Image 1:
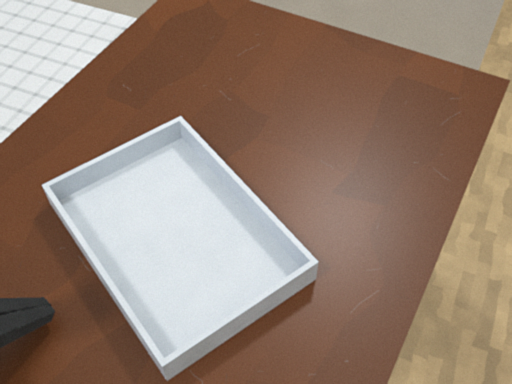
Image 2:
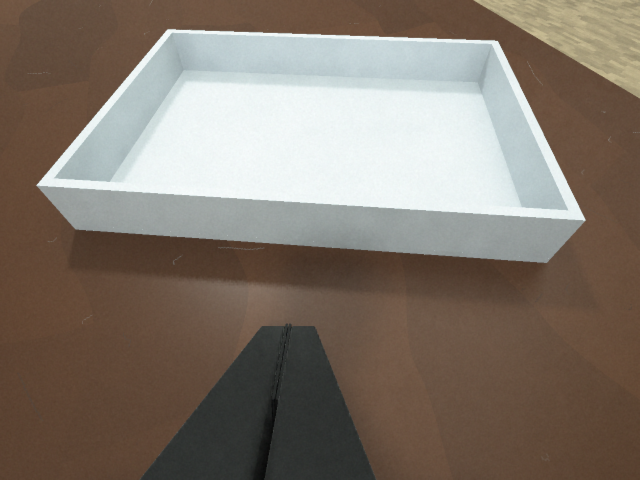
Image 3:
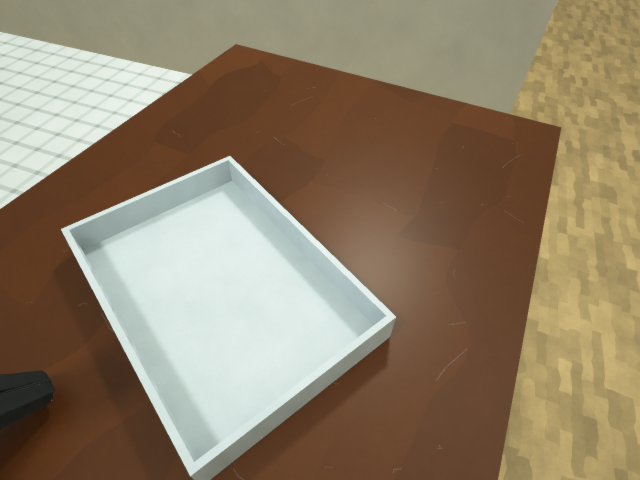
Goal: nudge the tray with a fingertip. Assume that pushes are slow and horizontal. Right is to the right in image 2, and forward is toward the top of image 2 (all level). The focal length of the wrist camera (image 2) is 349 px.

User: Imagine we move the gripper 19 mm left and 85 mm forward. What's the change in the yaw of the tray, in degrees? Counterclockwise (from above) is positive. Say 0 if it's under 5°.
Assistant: -15

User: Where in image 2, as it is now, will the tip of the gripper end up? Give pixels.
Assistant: (257, 155)

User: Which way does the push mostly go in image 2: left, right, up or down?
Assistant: up

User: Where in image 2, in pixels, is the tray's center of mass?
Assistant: (317, 131)
